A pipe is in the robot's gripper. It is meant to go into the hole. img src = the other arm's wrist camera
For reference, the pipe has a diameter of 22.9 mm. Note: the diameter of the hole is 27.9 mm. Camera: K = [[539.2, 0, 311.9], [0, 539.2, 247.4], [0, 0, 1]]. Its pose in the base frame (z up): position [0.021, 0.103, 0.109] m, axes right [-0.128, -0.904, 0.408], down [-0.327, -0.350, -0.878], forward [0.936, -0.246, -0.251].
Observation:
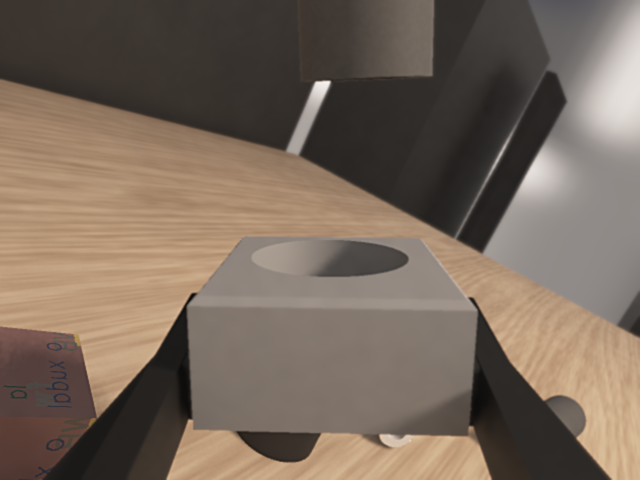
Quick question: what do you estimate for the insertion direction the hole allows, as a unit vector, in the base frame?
[-0.11, -0.39, -0.91]
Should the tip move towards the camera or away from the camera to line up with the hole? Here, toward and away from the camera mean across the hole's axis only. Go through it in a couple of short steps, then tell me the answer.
Tip at x=365, y=78, hole at x=329, y=255
Gap along the axis ≈ 30.7 mm
Pushed straight in, it lands at x=361, y=248
Its miss has a component of 7.5 px away from the camera
Scale that way ≈ 1.24 px/mm
Offset = 7.5 / 1.24 = 6.0 mm
Answer: Towards
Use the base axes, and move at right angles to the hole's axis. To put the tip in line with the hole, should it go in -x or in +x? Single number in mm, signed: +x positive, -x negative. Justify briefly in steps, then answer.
Move right ≈ -5.8 mm, along [-0.19, -0.89, 0.41]
Move away from the camera ≈ -6.0 mm, along [0.97, -0.22, -0.03]
x: -5.8 × -0.19 + -6.0 × 0.97 = -4.7 mm
Answer: -4.7
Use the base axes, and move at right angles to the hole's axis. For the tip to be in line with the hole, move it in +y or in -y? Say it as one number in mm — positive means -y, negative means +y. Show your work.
Move right ≈ -5.8 mm, along [-0.19, -0.89, 0.41]
Move away from the camera ≈ -6.0 mm, along [0.97, -0.22, -0.03]
y: -5.8 × -0.89 + -6.0 × -0.22 = 6.5 mm
Answer: -6.5
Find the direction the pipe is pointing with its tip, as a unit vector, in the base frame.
[-0.07, -0.43, -0.90]
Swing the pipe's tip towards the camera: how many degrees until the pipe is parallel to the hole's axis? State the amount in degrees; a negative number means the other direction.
3
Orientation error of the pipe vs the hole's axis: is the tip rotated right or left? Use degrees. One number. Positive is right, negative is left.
2
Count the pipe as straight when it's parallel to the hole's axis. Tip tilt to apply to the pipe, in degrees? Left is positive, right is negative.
+2°
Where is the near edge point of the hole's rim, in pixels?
x=326, y=277
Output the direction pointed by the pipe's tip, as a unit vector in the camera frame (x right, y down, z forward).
[0.03, 0.96, 0.27]
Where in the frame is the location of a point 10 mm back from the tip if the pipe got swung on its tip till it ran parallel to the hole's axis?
x=367, y=18
